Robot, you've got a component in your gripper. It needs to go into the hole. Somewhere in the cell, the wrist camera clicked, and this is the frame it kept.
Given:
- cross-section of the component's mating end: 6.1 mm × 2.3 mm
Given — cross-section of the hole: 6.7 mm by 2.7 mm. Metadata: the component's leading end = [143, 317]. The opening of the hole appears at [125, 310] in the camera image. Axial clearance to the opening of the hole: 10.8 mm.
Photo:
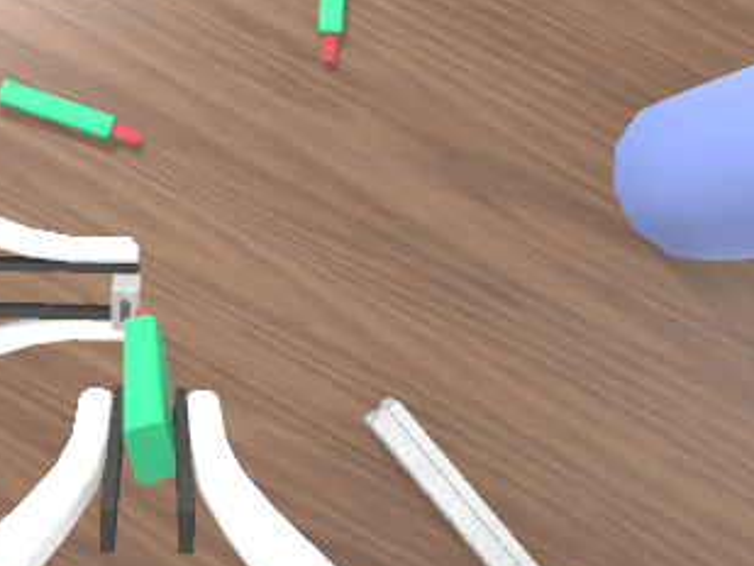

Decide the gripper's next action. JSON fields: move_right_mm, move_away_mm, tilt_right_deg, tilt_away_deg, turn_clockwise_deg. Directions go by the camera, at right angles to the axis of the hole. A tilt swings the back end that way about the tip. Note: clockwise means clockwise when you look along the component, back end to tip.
{"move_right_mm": -4.8, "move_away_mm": 2.2, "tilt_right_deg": -2, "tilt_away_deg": -1, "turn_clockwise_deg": 17}
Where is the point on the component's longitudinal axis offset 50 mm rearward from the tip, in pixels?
[148, 409]
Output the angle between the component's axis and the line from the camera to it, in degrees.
20 degrees
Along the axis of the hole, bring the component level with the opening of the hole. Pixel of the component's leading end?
[144, 303]
